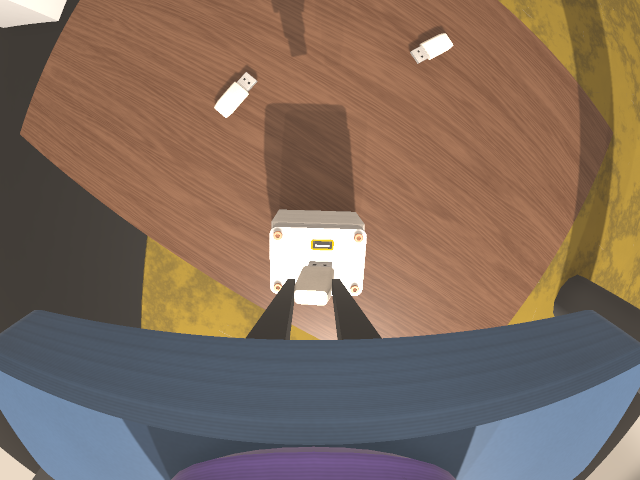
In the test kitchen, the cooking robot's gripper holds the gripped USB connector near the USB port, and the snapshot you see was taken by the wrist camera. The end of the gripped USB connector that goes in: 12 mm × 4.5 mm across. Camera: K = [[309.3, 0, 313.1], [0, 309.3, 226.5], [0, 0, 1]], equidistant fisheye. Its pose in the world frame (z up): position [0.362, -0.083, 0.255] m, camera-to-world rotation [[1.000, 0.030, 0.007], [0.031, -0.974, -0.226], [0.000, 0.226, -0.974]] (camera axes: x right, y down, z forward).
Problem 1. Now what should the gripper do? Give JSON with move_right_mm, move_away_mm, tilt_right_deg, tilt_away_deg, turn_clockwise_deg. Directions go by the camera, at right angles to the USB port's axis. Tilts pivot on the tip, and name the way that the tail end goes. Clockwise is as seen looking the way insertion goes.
{"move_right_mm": 1.9, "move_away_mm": -0.5, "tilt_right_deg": 7, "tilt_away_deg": 1, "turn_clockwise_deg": 2}
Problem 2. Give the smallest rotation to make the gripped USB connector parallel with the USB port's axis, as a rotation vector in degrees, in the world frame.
[0, 7, 0]
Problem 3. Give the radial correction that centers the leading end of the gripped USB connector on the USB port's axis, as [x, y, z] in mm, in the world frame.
[1.9, 0.7, 0.0]
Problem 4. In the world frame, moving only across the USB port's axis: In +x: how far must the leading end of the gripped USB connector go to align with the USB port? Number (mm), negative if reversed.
1.9
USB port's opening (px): (322, 244)
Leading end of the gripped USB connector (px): (320, 265)
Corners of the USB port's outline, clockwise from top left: (312, 240), (332, 241), (331, 248), (312, 248)
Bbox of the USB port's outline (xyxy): [312, 240, 332, 248]
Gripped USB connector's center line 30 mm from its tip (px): (313, 288)
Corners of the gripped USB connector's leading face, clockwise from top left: (309, 260), (331, 261), (331, 269), (309, 268)
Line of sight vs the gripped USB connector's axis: 21°
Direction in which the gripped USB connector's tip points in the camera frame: [0.13, -0.23, 0.97]
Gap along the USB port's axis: 36.6 mm
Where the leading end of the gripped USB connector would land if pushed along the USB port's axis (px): (319, 245)
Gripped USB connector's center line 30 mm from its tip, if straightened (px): (322, 288)
